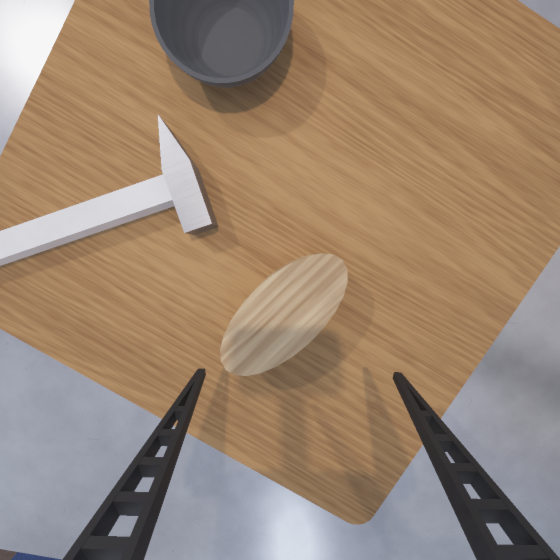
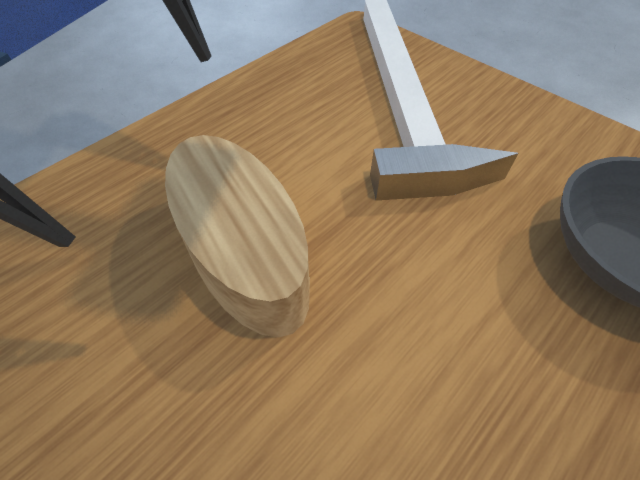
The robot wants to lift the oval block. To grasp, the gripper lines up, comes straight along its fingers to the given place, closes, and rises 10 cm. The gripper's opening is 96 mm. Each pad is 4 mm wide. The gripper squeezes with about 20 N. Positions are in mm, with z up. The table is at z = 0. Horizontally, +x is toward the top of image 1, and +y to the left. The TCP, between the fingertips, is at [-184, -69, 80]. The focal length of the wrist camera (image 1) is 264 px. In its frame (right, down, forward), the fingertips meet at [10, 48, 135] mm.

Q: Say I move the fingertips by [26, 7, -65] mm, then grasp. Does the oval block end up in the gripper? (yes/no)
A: yes

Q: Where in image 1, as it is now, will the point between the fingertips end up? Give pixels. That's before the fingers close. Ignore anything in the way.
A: [284, 301]
